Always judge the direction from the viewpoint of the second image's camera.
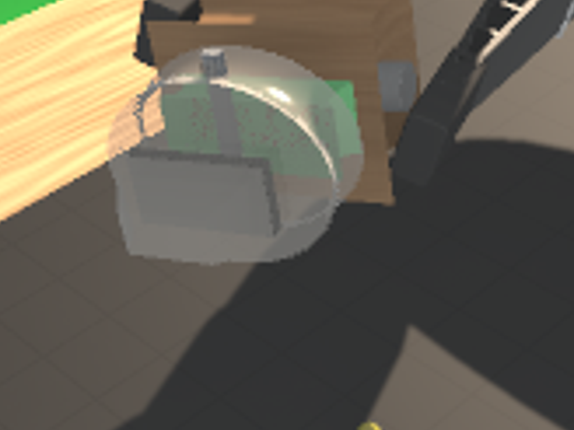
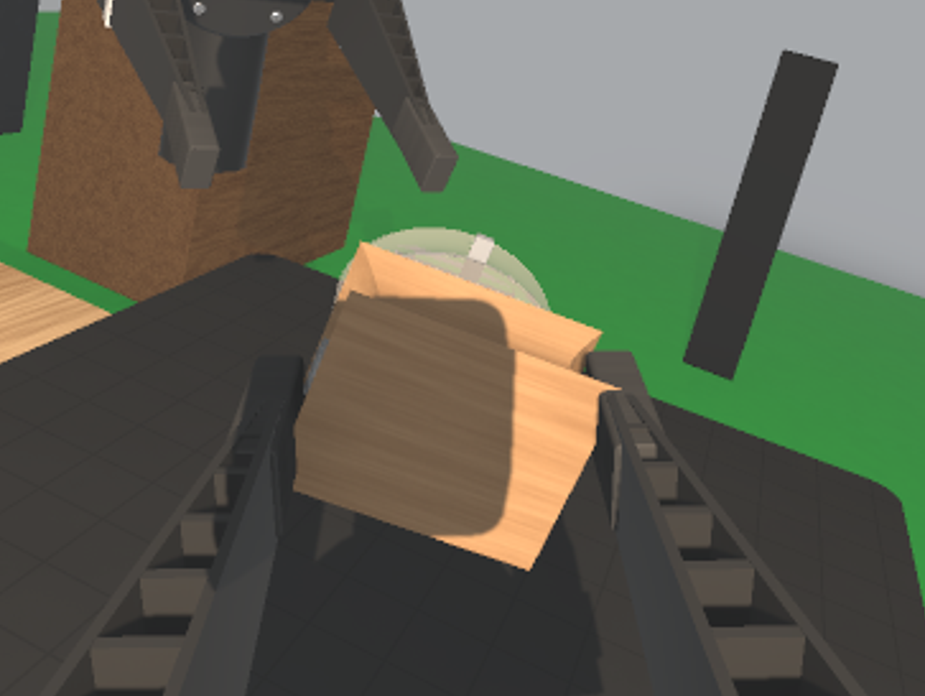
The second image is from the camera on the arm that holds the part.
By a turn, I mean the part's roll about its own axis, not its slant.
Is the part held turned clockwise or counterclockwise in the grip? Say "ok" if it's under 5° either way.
clockwise
